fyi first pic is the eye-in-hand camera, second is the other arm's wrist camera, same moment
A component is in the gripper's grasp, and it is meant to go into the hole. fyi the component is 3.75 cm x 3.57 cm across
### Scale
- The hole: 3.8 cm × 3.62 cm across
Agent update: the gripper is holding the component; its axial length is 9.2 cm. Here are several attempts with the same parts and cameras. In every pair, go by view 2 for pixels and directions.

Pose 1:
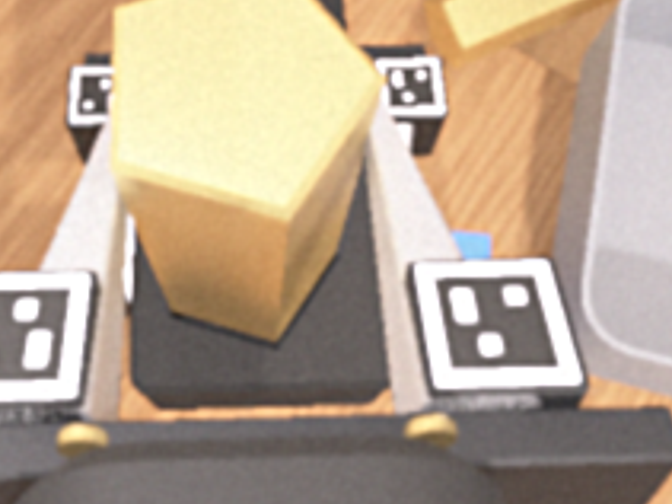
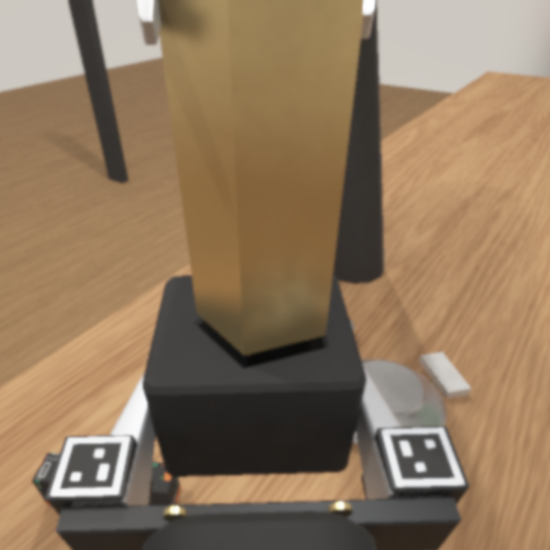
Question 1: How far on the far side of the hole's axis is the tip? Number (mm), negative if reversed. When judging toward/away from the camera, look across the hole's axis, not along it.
0.0
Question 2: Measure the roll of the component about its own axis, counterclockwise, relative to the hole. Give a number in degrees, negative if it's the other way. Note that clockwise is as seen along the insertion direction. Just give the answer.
0
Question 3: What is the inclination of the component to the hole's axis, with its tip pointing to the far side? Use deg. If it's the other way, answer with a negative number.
0
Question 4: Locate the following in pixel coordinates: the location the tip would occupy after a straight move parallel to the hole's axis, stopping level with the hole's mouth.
[264, 321]
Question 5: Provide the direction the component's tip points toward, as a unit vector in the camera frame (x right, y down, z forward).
[0.02, 0.73, 0.68]

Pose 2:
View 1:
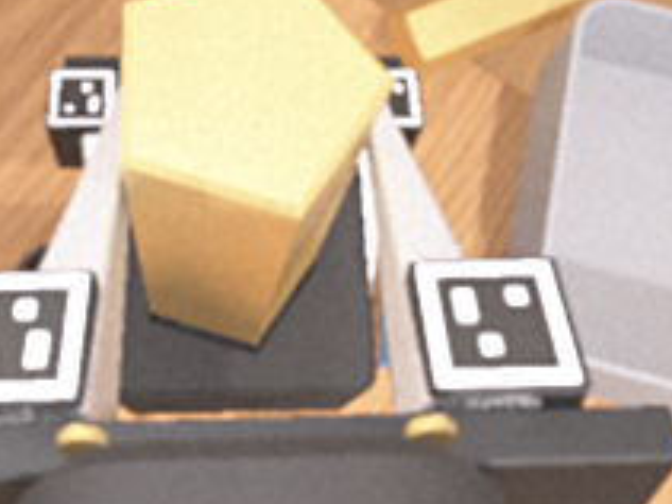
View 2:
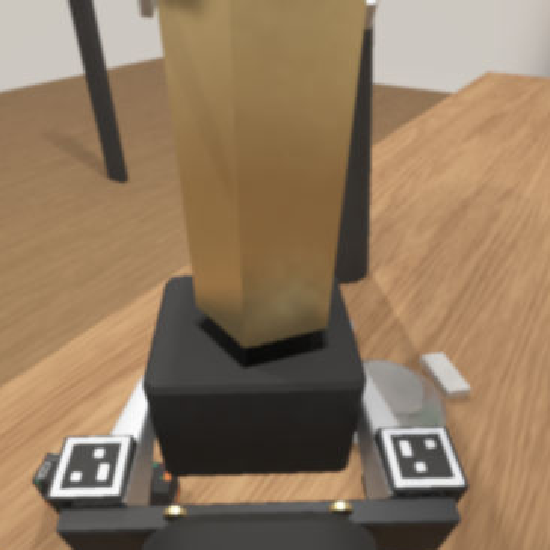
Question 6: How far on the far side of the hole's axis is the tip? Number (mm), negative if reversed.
0.0
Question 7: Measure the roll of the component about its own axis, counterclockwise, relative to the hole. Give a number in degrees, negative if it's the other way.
0
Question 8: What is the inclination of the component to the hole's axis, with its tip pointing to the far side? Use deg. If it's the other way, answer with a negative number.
0
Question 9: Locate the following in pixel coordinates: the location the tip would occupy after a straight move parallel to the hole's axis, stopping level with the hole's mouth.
[265, 321]
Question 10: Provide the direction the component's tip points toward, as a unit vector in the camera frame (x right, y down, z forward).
[0.02, 0.73, 0.69]

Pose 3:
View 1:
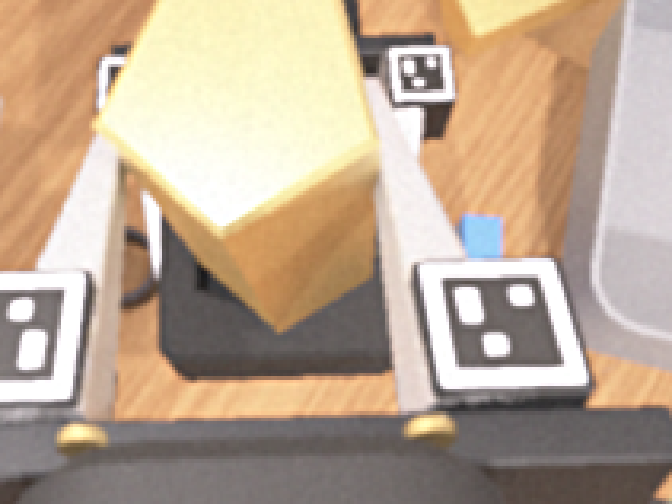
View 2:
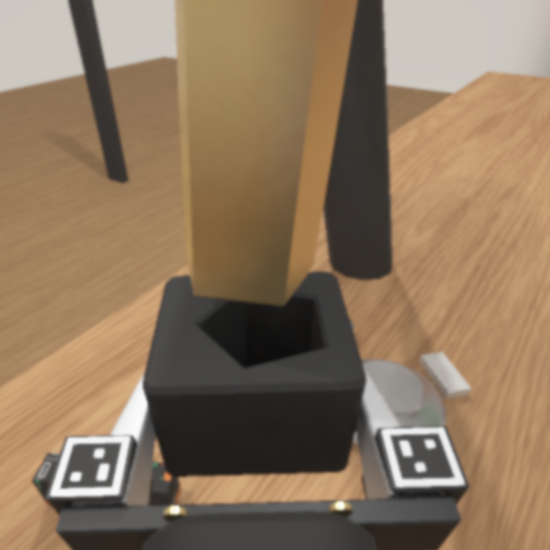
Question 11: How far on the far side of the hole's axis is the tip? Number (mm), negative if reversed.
5.1
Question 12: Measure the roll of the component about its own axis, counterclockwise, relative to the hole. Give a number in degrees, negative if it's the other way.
-26
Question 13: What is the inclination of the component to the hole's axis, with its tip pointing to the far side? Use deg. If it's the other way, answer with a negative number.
-2
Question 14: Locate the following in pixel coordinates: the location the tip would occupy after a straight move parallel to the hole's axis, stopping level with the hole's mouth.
[247, 311]
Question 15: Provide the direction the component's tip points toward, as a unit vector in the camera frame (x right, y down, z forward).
[-0.06, 0.75, 0.66]
